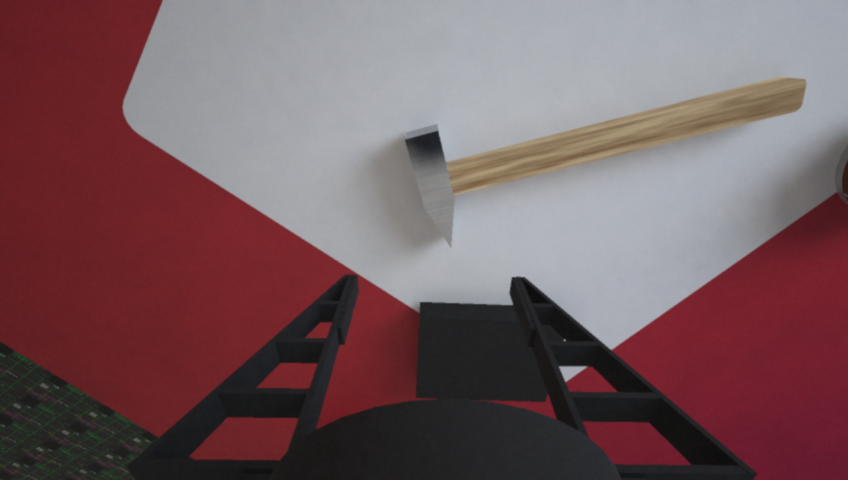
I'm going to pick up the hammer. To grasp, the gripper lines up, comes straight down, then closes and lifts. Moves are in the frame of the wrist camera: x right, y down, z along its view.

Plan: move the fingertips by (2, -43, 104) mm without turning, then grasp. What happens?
It's held firmly, and lifts cleanly.

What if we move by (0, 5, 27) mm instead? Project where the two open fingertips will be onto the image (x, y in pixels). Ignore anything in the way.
(368, 286) and (497, 287)

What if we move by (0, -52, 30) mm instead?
(369, 170) and (495, 171)
